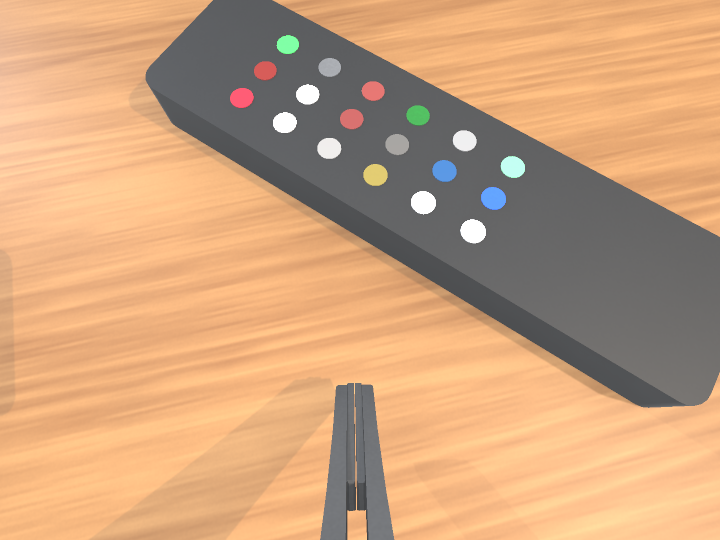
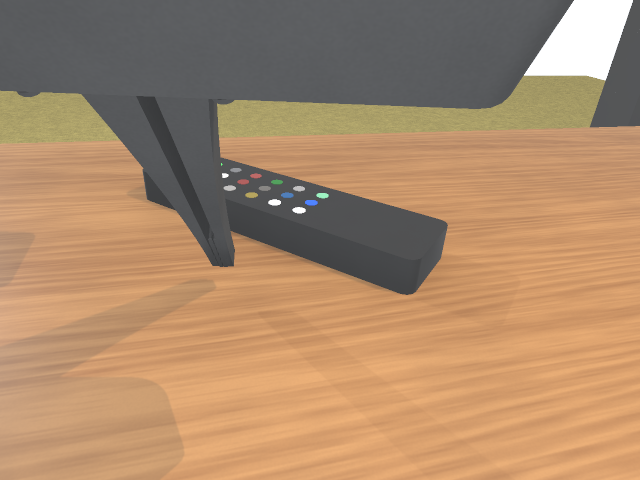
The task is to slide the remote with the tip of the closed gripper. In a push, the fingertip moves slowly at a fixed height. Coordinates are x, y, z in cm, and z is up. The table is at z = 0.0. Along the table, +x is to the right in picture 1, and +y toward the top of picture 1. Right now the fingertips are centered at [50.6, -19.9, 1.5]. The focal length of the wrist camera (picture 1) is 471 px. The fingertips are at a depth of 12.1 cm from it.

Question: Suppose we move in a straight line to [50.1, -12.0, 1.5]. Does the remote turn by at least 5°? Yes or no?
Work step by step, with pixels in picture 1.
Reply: The push goes from [354, 394] to [337, 130].
In picture 1, it goes mostly up.
The center of mass is at [427, 180]. Projected to the push's height, it's at [430, 171].
The push's line passes left of the center of mass.
Pushing up, left of the center of mass, turns it clockwise.
Answer: Yes

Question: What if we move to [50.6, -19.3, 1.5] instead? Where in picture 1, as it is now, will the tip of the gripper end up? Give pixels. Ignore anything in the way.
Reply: [354, 373]

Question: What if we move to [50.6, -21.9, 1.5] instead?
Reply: [354, 479]

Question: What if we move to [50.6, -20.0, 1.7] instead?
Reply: [354, 397]
